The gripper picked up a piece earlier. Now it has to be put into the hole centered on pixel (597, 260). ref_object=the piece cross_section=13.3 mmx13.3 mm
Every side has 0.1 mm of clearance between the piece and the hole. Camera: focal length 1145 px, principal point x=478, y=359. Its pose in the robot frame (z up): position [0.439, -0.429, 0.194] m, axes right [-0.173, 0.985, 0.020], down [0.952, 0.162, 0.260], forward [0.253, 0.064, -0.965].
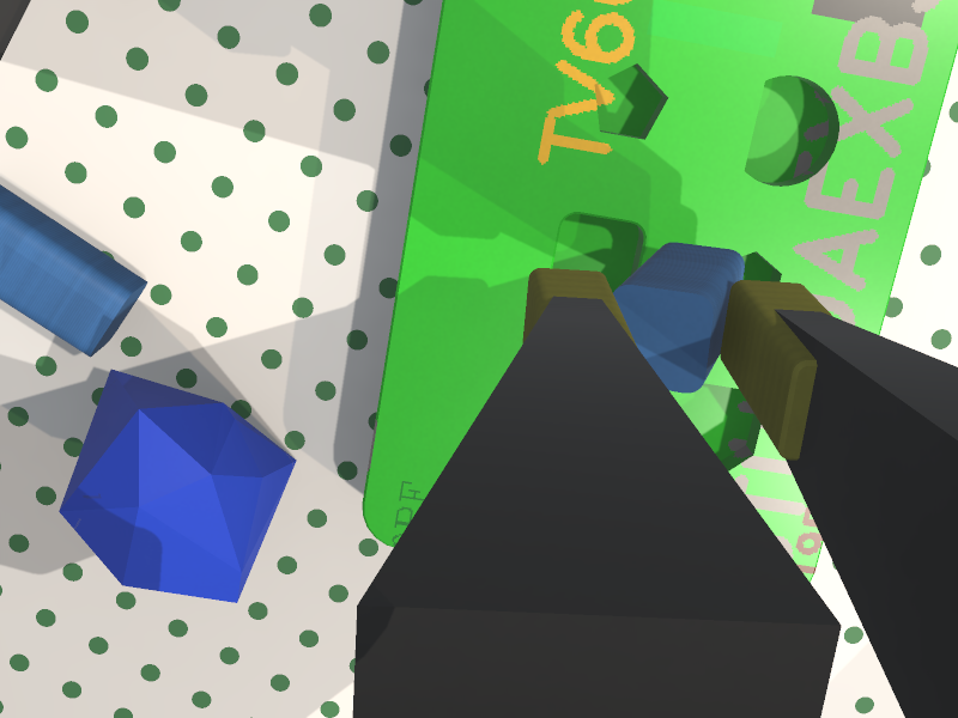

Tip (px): x=697, y=288
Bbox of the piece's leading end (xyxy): [649, 240, 746, 336]
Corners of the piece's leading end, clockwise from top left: x=659, y=240, x=746, y=251, x=735, y=336, x=649, y=323
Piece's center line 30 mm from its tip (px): x=658, y=337
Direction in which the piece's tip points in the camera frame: [0.34, -0.27, 0.90]
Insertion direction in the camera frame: [-0.02, -0.26, 0.97]

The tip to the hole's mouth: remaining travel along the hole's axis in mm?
Hard to tell when looking along the axis: roughly 0 to 17 mm. A side view would help.
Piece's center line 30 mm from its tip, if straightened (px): x=745, y=335
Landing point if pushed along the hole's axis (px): x=685, y=276

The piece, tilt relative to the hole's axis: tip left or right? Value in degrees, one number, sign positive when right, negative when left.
21

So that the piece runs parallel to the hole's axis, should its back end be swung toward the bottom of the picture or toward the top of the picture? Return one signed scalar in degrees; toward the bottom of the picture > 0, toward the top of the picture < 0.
-1

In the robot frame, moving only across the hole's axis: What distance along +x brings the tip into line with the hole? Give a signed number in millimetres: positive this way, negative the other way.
-0.2

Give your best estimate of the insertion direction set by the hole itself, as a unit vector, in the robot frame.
[0.00, 0.00, -1.00]

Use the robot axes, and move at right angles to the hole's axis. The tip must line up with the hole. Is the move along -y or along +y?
-y

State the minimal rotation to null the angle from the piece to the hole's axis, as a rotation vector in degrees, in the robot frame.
[-20, -5, 0]

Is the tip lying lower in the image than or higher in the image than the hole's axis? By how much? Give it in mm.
Lower, 2.7 mm

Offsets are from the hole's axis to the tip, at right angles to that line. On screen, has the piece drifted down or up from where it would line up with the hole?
Down

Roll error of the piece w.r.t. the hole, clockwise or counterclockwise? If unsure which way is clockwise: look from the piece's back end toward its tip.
Counterclockwise

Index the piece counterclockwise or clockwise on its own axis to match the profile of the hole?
Clockwise

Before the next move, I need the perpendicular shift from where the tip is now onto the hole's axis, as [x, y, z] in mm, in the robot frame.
[-0.2, -14.5, 0.0]

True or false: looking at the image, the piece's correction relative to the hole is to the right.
False

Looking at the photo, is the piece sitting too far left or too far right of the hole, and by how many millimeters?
Too far right, 14.3 mm
